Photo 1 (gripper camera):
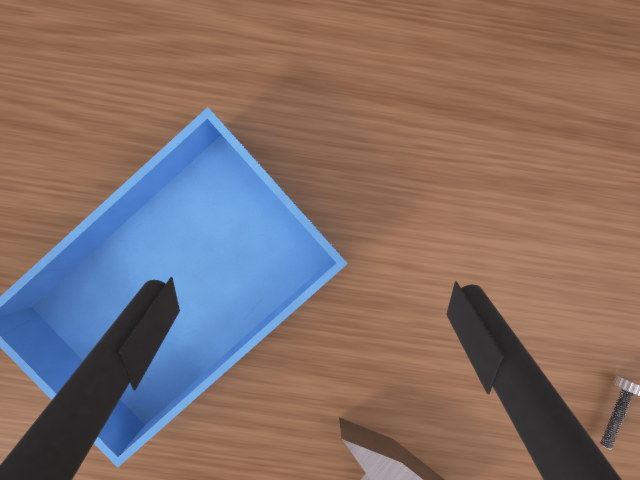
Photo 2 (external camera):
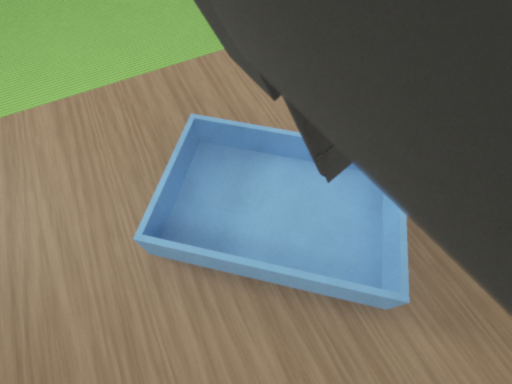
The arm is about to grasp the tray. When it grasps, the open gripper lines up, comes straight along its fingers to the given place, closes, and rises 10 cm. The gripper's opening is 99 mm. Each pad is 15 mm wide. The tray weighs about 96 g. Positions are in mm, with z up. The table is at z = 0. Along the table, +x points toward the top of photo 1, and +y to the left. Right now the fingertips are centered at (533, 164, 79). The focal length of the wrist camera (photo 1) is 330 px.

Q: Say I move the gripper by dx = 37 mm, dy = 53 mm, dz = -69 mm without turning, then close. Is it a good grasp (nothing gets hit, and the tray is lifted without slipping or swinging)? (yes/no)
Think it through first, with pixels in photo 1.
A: Open fingertips: (130, 202) and (307, 205)
Their height above the table: 10 mm
Way in: a finger hits the tray at (312, 235).
Answer: no

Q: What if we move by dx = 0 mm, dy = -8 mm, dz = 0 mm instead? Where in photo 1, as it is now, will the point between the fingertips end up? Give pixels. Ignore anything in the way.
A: (337, 296)

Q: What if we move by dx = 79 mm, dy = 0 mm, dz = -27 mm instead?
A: (314, 101)

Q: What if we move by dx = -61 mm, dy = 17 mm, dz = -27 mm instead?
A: (278, 417)

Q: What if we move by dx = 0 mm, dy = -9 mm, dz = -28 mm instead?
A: (334, 281)
